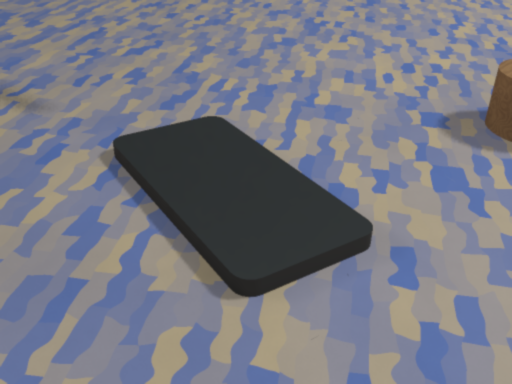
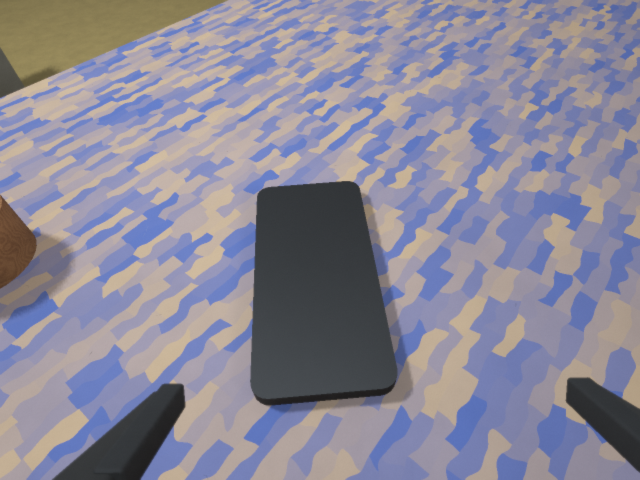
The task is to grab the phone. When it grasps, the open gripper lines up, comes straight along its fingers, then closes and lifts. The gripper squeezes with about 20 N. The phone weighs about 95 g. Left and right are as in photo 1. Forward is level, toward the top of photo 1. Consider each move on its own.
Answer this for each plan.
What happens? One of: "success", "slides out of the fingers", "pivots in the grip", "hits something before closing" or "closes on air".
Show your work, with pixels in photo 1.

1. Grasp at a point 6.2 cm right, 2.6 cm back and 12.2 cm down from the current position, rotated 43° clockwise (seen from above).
Open fingertips: (147, 145) and (286, 165)
Their height above the table: -1.2 cm
Way in: a finger hits the table at (150, 119).
Answer: hits something before closing

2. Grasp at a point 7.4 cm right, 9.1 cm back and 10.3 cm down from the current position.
Open fingertips: (141, 199) and (303, 159)
Their height above the table: 0.8 cm
Way in: clear.
The fingers overlap it by 0.6 cm from their tips.
Width at the pads: 7.7 cm
Once gripped, the pads press on it about 5° from head-on.
Weight: about 95 g
Center of mass: (226, 185)
The pads can hold that.
Answer: success
